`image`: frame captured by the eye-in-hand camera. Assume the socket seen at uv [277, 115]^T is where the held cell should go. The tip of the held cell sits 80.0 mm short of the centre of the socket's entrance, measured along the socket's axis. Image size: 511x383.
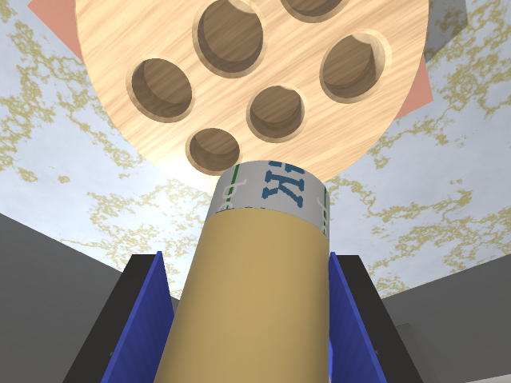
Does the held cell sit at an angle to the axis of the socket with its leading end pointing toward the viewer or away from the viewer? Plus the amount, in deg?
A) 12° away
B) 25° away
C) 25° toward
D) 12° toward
D

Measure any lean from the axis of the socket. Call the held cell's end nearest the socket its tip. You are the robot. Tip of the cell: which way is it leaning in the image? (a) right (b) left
a

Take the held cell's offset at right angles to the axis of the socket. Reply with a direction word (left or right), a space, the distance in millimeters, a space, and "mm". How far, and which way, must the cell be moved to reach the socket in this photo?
right 5.6 mm

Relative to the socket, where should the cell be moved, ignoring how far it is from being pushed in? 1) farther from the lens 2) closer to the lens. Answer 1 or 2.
1

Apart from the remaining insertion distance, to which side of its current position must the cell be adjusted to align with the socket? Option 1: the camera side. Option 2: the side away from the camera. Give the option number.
2

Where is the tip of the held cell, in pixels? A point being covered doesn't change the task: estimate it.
[271, 197]

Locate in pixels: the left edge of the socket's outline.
[250, 120]

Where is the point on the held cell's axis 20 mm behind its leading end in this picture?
[257, 283]

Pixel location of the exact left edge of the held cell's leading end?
[219, 196]

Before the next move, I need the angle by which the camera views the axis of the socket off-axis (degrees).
25

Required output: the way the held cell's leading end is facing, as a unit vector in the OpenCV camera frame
[0.16, -0.80, 0.58]

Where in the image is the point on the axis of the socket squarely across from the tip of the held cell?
[300, 241]

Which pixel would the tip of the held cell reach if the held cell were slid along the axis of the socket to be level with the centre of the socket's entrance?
[260, 82]

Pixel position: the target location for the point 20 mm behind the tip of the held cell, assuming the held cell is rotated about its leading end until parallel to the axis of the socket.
[278, 273]
